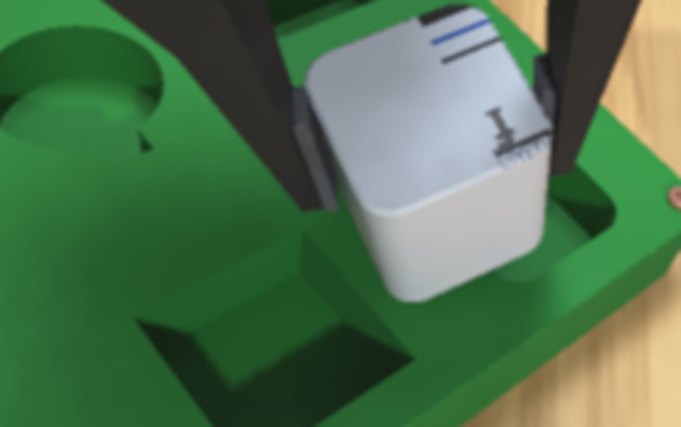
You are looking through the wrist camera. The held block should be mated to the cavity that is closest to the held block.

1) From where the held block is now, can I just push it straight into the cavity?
No. Swing the held block's top 9° to the right and 14° away from the viewer, pivoting on its bottom. Roll it 14° anticlockwise, as seen from its top. Move the held block 13 mm to the right and 12 mm away from the viewer. Then push it straight in.
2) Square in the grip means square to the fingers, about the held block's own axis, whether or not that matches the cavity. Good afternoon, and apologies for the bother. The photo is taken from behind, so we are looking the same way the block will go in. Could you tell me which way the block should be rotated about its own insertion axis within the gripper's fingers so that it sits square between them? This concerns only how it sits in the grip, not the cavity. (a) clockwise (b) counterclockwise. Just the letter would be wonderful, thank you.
a
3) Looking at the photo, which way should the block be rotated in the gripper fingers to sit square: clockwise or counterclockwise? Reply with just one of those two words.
clockwise
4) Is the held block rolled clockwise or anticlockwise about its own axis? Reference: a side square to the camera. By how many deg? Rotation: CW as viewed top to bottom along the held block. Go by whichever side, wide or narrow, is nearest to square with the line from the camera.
Anticlockwise, 18°
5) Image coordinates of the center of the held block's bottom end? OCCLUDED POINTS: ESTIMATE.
x=441, y=207
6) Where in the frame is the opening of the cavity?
x=517, y=195
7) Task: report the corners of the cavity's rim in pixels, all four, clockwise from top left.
x=401, y=175, x=522, y=110, x=629, y=215, x=512, y=293
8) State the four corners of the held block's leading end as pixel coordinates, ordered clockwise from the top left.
x=336, y=176, x=478, y=115, x=548, y=240, x=400, y=309
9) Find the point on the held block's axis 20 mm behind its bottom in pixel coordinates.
x=433, y=154
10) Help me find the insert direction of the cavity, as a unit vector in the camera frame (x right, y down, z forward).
[-0.21, 0.59, 0.78]
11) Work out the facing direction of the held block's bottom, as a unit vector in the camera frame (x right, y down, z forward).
[-0.01, 0.43, 0.90]
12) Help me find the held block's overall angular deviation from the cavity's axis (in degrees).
17°
